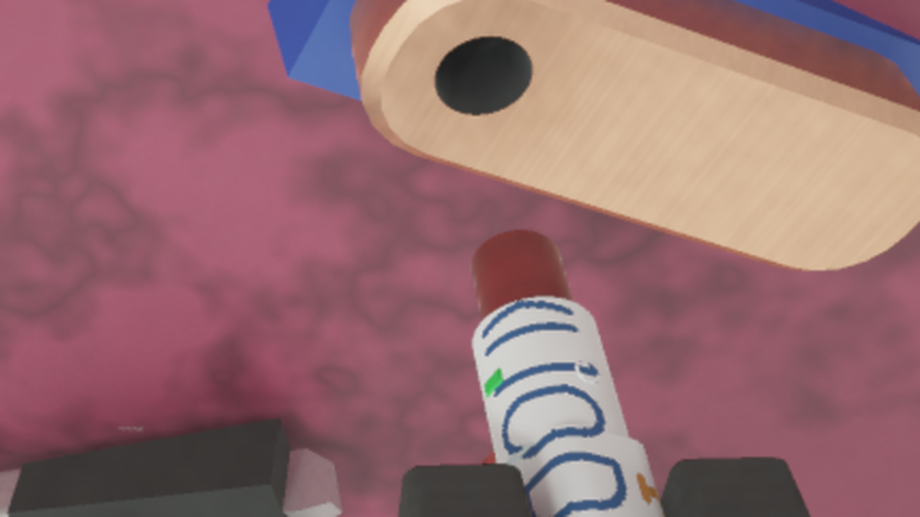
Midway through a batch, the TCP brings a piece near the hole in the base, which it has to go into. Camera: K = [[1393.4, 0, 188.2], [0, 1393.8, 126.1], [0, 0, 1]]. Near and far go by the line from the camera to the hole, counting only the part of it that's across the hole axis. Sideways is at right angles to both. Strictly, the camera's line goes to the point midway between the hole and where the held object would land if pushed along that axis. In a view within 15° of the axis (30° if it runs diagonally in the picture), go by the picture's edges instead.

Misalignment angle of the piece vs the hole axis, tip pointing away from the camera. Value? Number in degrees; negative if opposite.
-3
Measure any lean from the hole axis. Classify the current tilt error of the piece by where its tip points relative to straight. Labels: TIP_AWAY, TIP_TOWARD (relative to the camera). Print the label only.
TIP_TOWARD
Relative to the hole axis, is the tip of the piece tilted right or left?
right
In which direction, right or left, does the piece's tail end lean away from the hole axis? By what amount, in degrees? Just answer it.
2° left
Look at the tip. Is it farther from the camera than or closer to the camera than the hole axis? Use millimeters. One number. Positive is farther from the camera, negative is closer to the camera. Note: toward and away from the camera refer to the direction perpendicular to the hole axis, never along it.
12.8
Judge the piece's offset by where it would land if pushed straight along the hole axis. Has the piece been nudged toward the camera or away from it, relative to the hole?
Away from it
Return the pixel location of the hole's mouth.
(483, 76)
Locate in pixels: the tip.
(514, 259)
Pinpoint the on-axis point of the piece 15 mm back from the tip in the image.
(547, 391)
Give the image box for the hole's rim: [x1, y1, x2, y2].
[434, 36, 532, 115]
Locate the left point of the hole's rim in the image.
(435, 90)
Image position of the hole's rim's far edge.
(494, 112)
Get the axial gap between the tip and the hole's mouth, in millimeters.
10.9
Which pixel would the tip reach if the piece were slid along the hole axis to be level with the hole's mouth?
(491, 182)
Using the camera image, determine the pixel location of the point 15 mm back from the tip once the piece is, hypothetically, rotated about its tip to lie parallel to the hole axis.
(551, 384)
